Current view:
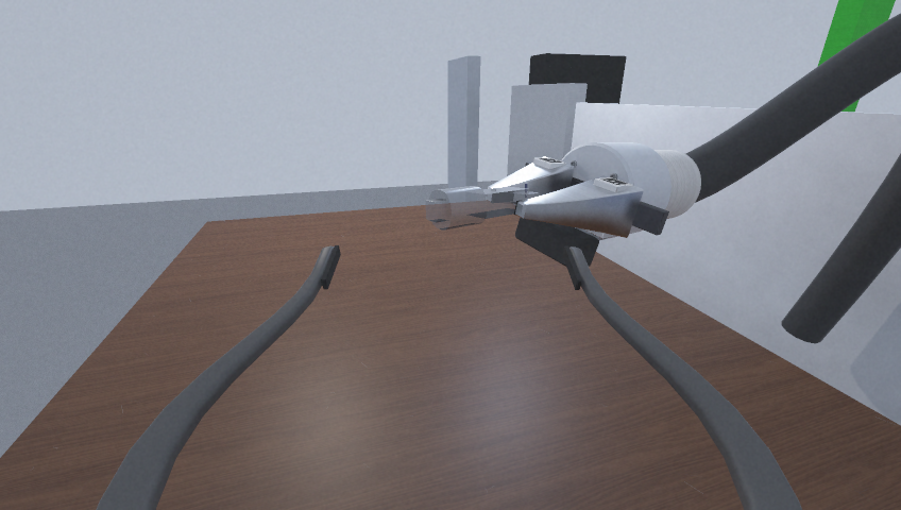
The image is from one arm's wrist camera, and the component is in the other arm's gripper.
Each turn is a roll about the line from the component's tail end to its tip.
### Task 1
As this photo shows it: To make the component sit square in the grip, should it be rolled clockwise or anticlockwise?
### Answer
clockwise
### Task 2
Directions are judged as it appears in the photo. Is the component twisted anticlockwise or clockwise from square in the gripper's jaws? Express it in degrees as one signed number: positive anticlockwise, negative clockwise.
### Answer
13
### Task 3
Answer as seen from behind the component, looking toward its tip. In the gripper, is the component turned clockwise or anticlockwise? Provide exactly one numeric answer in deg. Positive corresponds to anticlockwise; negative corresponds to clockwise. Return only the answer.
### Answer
-13
